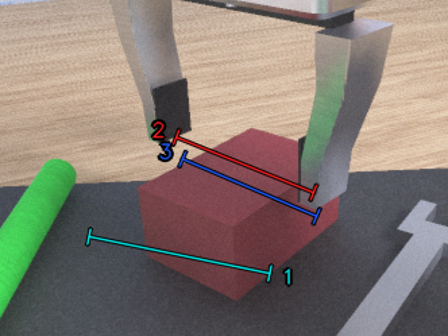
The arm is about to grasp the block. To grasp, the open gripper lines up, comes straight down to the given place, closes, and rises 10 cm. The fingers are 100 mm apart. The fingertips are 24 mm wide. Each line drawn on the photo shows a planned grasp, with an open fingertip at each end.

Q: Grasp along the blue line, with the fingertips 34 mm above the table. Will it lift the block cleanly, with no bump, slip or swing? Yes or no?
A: Yes
